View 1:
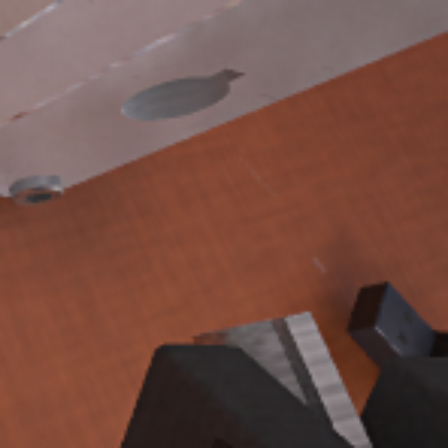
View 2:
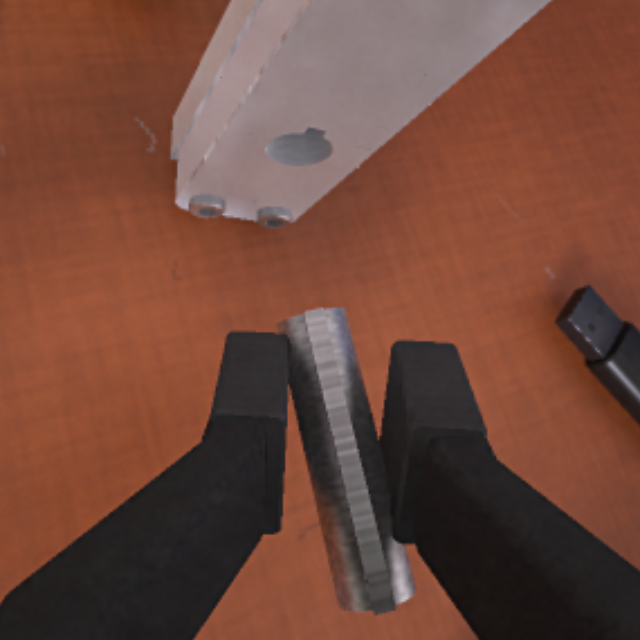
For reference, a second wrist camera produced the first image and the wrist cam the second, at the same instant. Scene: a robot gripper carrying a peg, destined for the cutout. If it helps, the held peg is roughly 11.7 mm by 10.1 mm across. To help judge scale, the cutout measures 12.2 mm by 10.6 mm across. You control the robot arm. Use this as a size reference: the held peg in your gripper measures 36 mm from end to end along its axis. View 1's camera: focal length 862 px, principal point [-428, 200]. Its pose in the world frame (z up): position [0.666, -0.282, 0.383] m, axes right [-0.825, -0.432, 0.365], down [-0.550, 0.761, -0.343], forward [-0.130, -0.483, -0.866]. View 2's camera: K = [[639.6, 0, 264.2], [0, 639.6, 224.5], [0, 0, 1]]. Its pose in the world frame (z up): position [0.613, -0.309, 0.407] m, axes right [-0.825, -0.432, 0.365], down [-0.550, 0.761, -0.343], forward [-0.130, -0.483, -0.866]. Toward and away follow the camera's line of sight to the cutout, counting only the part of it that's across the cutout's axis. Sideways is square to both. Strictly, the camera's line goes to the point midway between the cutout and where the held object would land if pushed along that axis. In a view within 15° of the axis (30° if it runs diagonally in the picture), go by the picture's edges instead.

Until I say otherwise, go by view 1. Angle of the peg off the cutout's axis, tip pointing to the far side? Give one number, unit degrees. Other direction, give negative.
-12

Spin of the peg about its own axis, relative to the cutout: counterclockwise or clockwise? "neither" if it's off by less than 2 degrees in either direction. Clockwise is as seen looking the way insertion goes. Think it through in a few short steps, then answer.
Across its tip, its midline runs from [201, 334] to [291, 314]
Matched to the cutout, that would run from [218, 331] to [274, 317]
So it's rolled about 23° counterclockwise
=> Counterclockwise

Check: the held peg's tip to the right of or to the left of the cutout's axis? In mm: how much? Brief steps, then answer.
Tip at [246, 324], cutout at [174, 99]
Gap along the axis ≈ 26.3 mm
Pushed straight in, it lands at [184, 102]
Its miss has a component of 8.2 px right
Scale that way ≈ 10.57 px/mm
Offset = 8.2 / 10.57 = 0.8 mm
=> Right, 0.8 mm

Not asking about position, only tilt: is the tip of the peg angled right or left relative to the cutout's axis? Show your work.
Tip at [246, 324]
10 mm back along its center line: [289, 420]
If it were straight, that would be at [274, 422]
The difference has a component of 15.0 px right
At about 12.48 px/mm, that's 15.0 / 12.48 = 1.2 mm
Its rear end leans asin(1.2 / 10) = 7° that way, so its tip points left
=> Left

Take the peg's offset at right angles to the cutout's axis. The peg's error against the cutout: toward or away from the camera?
Away
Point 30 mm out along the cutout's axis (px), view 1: [246, 357]
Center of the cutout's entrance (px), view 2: [299, 150]
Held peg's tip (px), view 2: [310, 317]
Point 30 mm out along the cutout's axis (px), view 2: [300, 341]
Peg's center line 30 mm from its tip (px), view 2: [364, 545]
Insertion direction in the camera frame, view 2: [0.01, -0.93, 0.37]
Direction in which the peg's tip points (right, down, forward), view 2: [-0.21, -0.94, 0.28]
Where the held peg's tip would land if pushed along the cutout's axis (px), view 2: [308, 152]

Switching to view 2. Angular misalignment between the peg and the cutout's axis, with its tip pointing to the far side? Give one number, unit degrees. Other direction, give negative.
-6
